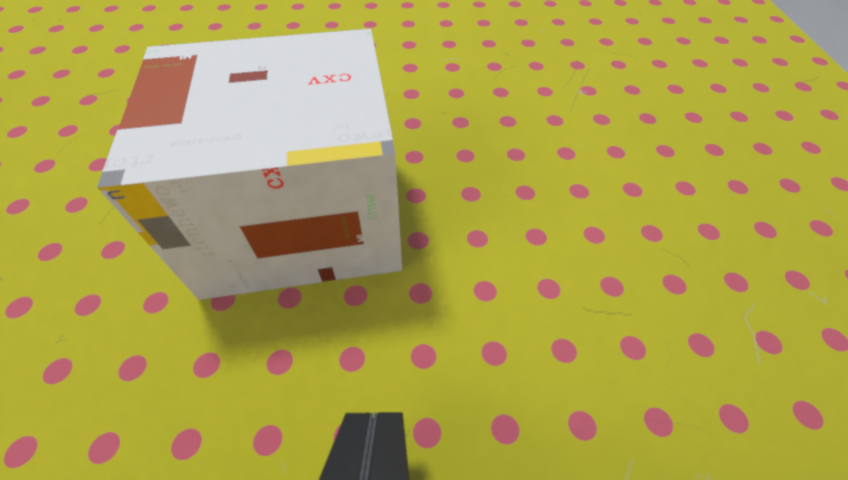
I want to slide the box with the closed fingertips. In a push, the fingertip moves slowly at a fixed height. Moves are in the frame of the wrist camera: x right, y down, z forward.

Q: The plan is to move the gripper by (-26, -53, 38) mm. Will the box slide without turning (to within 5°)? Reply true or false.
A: true

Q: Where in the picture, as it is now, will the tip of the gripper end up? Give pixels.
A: (307, 233)

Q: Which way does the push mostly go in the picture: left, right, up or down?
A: up

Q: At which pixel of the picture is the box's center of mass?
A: (283, 166)
